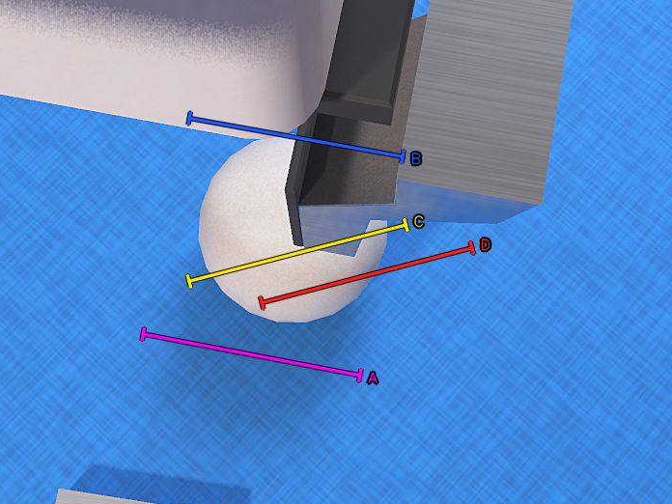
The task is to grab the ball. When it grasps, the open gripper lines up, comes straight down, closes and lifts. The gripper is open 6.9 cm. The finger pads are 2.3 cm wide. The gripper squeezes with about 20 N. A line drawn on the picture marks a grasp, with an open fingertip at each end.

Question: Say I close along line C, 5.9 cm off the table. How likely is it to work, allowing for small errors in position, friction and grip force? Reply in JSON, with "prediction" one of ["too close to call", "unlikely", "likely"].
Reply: {"prediction": "unlikely"}
